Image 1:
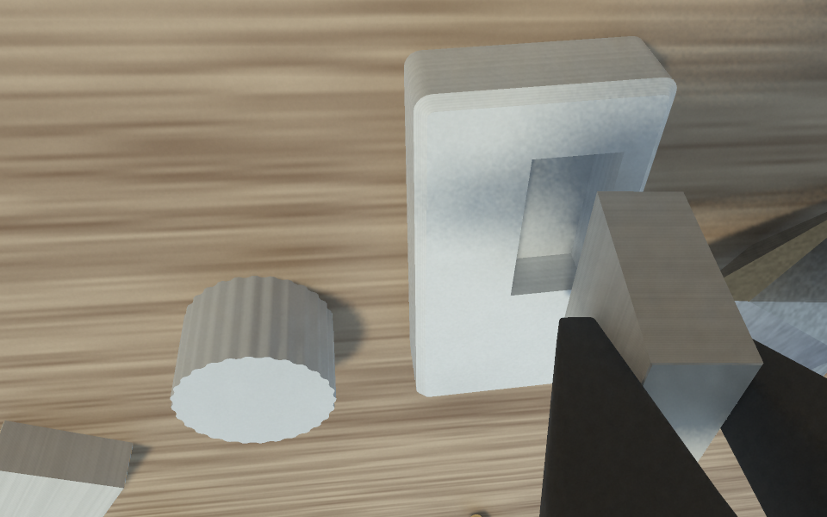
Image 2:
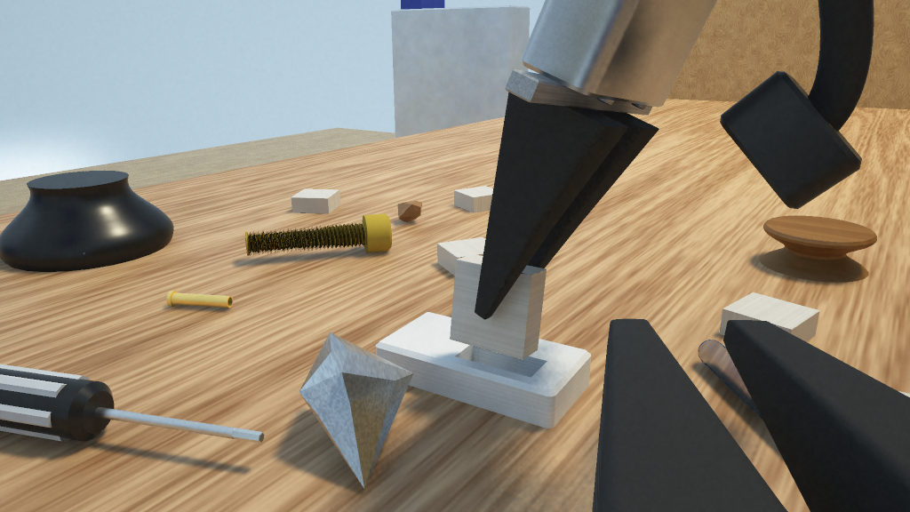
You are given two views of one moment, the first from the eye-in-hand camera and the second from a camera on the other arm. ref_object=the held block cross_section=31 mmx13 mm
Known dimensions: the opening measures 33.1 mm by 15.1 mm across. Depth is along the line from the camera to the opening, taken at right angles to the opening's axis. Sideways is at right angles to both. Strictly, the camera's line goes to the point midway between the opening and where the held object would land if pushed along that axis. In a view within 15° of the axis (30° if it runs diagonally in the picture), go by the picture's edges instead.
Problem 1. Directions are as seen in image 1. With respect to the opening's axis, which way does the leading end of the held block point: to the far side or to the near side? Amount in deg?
Far side, 4°
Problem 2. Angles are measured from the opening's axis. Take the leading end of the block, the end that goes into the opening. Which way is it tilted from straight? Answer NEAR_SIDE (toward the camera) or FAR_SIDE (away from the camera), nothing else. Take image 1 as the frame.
FAR_SIDE
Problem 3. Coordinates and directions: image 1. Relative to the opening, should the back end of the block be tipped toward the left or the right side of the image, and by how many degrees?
Toward the right side, 6 degrees
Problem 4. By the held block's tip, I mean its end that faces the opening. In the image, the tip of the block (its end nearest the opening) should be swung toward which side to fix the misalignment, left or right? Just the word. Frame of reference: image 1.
left
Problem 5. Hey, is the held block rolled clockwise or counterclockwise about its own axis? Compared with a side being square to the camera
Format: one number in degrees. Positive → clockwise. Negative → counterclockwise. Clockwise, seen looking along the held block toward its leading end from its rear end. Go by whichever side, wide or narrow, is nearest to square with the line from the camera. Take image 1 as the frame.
24
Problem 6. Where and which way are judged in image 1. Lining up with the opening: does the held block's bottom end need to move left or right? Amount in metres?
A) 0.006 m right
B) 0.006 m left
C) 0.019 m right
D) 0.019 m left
B
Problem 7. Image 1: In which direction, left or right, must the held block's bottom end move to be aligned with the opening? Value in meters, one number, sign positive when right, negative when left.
-0.006
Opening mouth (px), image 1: (561, 231)
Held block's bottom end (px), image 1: (616, 262)
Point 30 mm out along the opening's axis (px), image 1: (619, 372)
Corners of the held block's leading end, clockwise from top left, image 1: (596, 190), (682, 190), (632, 321), (563, 321)
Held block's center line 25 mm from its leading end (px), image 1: (656, 389)
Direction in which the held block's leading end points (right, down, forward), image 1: [0.01, -0.71, 0.71]
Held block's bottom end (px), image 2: (493, 345)
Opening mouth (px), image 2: (500, 358)
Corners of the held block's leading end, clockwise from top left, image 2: (449, 339), (466, 331), (537, 350), (522, 360)
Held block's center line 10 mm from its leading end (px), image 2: (495, 320)
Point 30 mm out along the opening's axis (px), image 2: (502, 287)
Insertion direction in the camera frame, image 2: [0.01, 0.95, 0.32]
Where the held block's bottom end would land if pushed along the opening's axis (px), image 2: (492, 366)
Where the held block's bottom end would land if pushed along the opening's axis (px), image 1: (599, 226)
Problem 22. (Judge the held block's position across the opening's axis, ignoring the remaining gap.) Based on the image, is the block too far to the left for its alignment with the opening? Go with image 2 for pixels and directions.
Yes
